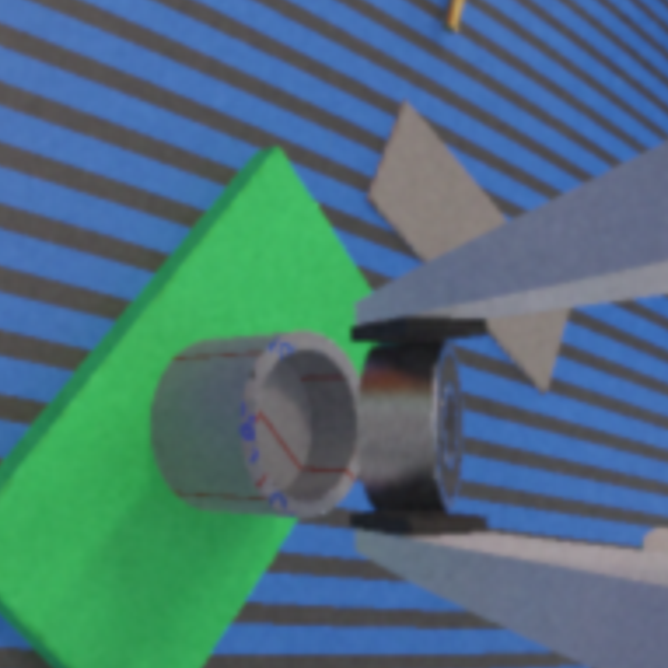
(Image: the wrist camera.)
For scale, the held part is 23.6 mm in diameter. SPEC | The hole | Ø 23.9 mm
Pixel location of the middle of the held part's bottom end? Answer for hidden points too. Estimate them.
x=377, y=427
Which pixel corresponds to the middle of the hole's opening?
x=309, y=424
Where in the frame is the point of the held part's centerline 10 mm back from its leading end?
x=446, y=426
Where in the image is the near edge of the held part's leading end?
x=356, y=427
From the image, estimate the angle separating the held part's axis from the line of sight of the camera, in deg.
76°
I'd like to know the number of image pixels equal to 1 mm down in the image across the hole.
6.3
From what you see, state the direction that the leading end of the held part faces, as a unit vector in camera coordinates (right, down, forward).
[-0.90, 0.03, 0.43]
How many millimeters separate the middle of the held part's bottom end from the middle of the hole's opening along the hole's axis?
20 mm
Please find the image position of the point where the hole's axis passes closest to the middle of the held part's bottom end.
x=409, y=423
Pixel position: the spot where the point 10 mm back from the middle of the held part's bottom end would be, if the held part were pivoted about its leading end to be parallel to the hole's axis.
x=434, y=426
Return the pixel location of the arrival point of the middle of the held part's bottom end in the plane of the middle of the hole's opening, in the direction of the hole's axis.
x=276, y=427
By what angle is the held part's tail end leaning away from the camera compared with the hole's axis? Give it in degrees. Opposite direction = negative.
26
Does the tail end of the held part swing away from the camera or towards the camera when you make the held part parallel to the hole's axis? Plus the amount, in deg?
towards, 26°
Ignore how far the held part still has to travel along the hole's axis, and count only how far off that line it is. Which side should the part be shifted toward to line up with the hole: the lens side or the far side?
the far side
